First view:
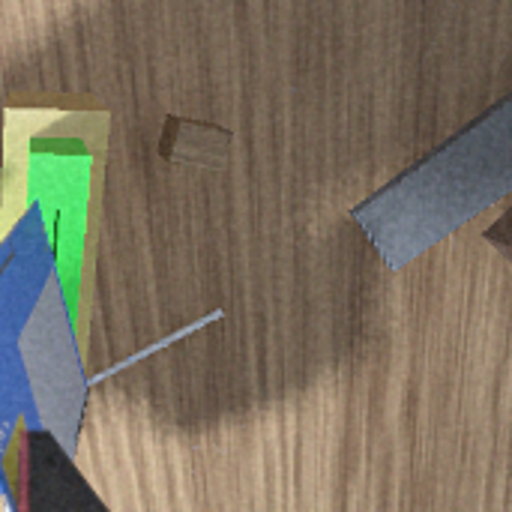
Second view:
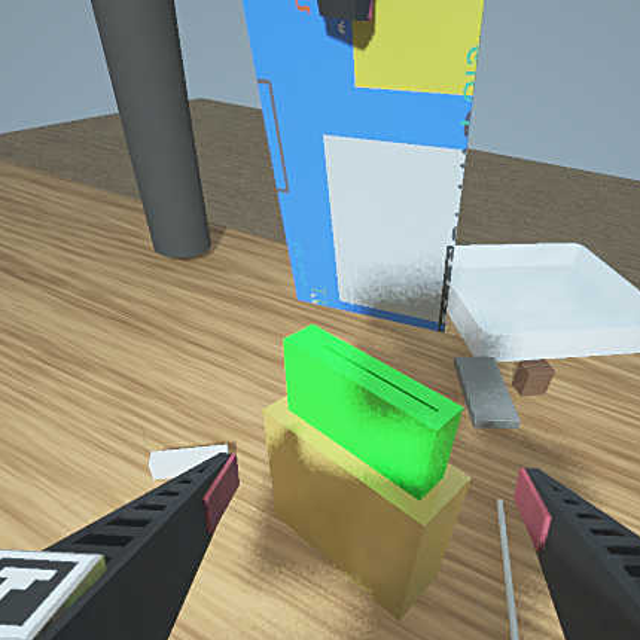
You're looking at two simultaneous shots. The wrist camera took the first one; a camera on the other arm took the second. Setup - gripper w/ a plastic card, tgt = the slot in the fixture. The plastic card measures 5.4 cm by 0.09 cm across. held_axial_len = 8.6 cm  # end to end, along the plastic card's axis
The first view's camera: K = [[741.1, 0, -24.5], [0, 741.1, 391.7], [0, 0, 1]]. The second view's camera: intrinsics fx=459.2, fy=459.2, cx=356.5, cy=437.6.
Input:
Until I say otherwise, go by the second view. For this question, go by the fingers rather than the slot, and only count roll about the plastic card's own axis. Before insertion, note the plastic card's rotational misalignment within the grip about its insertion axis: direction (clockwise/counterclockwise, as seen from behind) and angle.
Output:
Counterclockwise, 19°
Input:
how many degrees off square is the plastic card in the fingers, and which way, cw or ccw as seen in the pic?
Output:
19° ccw
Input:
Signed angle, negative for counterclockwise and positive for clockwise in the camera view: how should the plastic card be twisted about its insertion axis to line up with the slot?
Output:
19°
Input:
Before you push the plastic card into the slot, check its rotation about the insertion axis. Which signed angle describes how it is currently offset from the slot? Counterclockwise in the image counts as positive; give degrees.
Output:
+19°
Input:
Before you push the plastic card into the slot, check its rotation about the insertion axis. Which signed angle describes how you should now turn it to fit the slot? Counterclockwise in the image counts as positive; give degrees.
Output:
-19°
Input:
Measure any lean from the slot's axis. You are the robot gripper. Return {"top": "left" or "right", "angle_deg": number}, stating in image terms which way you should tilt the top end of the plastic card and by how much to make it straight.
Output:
{"top": "right", "angle_deg": 5}
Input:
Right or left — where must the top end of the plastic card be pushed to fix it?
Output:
It must be pushed to the right.
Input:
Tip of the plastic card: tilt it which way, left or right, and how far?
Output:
5° to the left
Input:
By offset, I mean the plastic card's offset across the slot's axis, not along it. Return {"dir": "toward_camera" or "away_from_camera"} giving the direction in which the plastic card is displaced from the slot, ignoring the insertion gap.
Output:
{"dir": "away_from_camera"}
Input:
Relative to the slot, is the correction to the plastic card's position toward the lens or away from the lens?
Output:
Toward the lens
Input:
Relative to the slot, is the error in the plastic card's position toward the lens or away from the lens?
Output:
Away from the lens
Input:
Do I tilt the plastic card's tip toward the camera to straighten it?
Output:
Yes.
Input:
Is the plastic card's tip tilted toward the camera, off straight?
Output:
No.
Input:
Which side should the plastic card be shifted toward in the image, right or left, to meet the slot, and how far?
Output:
Right, 5.0 mm
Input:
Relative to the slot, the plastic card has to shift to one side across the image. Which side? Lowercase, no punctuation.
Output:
right
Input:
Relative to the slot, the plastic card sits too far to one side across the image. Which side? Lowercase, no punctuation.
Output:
left
